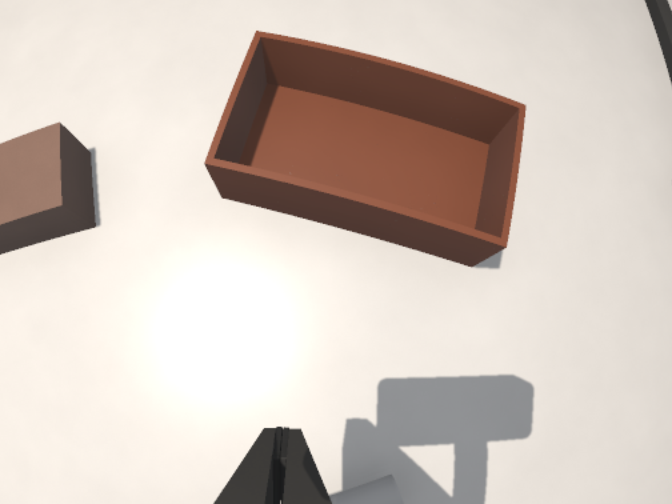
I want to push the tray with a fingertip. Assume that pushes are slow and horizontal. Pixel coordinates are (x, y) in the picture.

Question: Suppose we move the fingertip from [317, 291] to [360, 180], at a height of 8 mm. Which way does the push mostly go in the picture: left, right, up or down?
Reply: up

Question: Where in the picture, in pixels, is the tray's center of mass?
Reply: [369, 151]

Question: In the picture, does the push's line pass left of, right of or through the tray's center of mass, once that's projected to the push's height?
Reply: Through it

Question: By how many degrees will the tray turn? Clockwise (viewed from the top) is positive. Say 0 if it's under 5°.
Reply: 0
